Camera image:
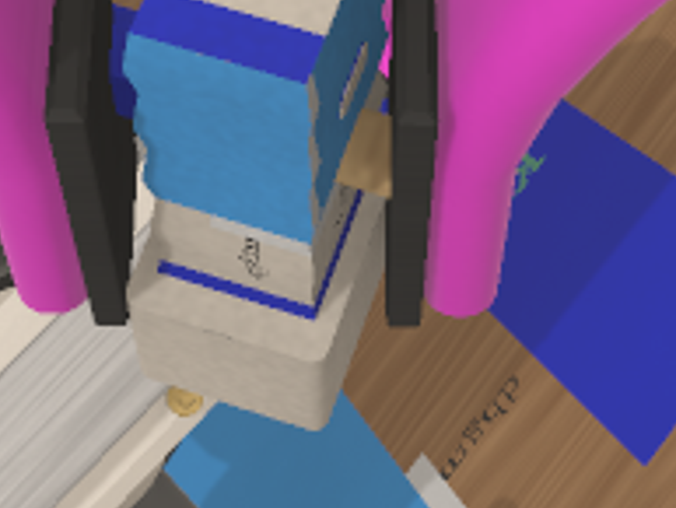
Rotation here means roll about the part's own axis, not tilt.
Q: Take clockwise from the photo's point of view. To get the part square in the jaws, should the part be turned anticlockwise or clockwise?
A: Anticlockwise
